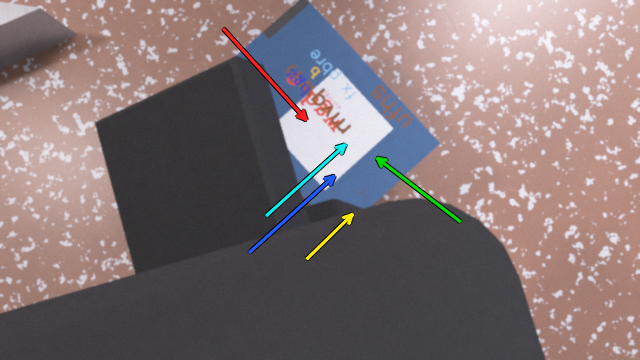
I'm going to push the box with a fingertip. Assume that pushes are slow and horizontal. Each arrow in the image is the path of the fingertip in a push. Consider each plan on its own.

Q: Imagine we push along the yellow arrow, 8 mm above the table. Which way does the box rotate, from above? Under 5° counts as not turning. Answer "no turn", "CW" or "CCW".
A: CCW

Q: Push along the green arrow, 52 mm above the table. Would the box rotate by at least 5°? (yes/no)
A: no

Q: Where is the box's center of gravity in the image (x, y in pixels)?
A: (321, 128)
